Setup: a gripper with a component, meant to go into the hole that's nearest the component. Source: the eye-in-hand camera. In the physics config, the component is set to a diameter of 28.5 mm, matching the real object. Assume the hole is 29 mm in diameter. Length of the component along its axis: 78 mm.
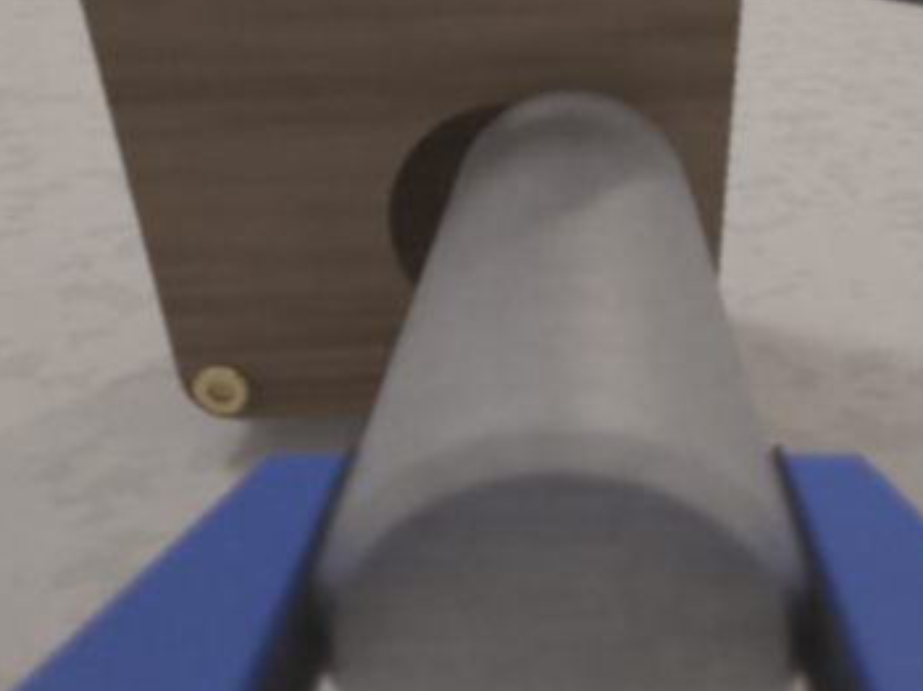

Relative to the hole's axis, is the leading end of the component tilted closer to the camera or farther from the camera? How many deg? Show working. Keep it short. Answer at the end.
If it were straight, the component would be seen about 20° from end-on
It's seen about 18° from end-on
Its back end leans 20 - 18 = 2° closer to the camera, so its leading end points farther from the camera
Answer: 2° farther

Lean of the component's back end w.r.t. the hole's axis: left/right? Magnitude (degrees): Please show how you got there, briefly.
Leading end at (572, 211)
50 mm back along its center line: (567, 413)
If it were straight, that would be at (645, 414)
The difference has a component of 74.8 px left
At about 12.49 px/mm, that's 74.8 / 12.49 = 6.0 mm
Its back end leans asin(6.0 / 50) = 7° that way, so its leading end points right
Answer: 7° left

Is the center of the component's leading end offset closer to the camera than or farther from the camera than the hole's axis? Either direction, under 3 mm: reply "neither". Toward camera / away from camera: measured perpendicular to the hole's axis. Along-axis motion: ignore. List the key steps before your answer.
Leading end at (572, 211), hole at (506, 226)
Gap along the axis ≈ 1.7 mm
Pushed straight in, it lands at (570, 206)
Its miss has a component of 1.8 px closer to the camera
Scale that way ≈ 7.9 px/mm
Offset = 1.8 / 7.9 = 0.2 mm
Answer: neither
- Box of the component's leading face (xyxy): [469, 104, 674, 306]
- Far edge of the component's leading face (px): (594, 304)
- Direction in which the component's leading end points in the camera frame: [0.00, -0.56, 0.83]
